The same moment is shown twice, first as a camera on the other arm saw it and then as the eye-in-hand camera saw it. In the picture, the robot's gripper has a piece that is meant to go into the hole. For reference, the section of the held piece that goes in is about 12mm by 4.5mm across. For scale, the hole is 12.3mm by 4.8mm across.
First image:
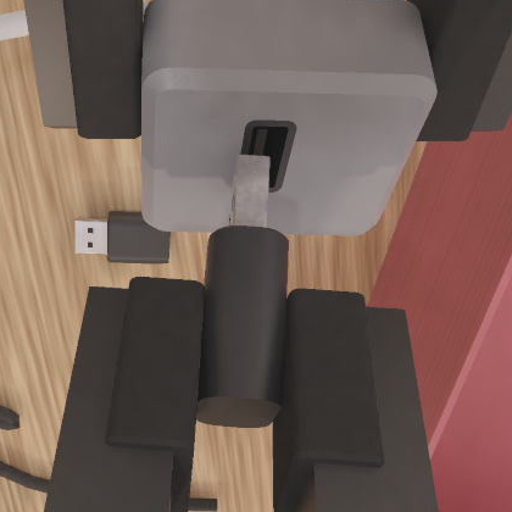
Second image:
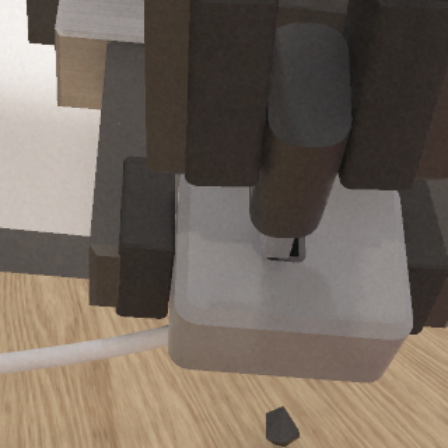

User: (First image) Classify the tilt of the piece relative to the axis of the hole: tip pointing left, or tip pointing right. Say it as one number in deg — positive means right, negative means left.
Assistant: 5.8
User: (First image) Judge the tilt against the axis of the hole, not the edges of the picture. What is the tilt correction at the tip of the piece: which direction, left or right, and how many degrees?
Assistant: Left, 5.8°
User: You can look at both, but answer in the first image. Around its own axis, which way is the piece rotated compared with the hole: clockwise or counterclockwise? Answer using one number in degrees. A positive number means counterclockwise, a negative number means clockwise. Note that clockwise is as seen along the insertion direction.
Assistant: 1.6
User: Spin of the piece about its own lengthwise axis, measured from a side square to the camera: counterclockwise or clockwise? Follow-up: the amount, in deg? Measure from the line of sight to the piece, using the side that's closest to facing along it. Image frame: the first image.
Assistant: 4.1 degrees clockwise
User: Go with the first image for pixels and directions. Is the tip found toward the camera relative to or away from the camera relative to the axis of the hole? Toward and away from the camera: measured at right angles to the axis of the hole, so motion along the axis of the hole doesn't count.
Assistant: away
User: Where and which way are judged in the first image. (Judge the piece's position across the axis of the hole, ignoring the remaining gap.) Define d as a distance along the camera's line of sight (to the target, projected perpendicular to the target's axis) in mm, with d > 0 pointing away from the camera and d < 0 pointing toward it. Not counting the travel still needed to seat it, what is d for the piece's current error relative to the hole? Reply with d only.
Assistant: 1.3
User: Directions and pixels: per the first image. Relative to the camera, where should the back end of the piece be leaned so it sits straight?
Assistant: Toward the camera
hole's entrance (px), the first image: [264, 158]
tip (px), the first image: [249, 177]
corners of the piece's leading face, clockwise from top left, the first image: [236, 152], [270, 155], [260, 199], [230, 197]
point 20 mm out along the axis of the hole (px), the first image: [272, 277]
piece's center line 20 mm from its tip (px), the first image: [241, 309]
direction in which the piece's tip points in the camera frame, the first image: [0.08, -0.95, 0.29]
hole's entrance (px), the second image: [283, 225]
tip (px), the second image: [274, 224]
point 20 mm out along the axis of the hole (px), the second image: [312, 135]
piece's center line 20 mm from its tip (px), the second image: [292, 152]
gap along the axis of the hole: 2.1 mm
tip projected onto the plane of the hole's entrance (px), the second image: [271, 233]
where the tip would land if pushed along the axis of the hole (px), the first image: [248, 166]
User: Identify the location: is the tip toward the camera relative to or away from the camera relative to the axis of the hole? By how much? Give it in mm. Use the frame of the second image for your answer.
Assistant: 2.1 mm toward
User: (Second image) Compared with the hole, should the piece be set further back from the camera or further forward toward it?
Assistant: Further back
